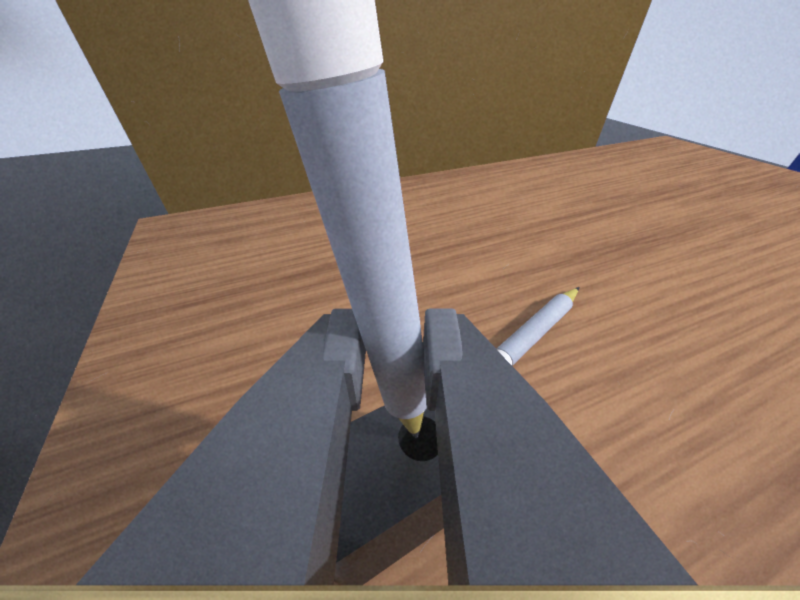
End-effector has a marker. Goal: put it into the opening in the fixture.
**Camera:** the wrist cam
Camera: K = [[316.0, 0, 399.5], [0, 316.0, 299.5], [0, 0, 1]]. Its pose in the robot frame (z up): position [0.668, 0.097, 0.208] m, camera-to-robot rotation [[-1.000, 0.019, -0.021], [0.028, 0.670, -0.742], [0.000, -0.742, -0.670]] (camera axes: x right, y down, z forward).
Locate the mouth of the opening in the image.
(421, 437)
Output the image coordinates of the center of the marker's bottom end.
(415, 436)
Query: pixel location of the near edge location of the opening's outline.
(419, 461)
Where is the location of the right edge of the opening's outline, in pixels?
(443, 440)
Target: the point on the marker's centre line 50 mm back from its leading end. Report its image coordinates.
(394, 345)
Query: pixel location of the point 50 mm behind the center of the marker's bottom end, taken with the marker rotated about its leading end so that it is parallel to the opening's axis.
(422, 343)
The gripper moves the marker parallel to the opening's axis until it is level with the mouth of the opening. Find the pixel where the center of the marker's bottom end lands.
(415, 437)
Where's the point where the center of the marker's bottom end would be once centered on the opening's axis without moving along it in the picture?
(421, 435)
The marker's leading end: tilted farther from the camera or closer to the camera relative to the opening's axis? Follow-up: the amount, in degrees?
farther, 1.2°
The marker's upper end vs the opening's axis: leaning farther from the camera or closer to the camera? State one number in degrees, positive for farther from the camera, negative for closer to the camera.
-1.2
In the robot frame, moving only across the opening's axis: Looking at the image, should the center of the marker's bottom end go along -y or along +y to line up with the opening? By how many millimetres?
0.0 mm
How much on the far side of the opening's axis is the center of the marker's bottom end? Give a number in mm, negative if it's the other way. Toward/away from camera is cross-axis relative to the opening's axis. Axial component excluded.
-0.3
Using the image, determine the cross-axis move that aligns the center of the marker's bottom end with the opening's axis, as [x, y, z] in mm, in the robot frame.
[-1.8, 0.0, 0.0]
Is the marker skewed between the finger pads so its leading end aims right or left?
right
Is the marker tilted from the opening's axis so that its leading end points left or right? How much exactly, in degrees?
right, 7.9°
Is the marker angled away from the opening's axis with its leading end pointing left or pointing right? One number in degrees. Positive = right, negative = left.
7.9
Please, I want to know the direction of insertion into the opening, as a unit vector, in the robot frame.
[0.00, 0.00, -1.00]
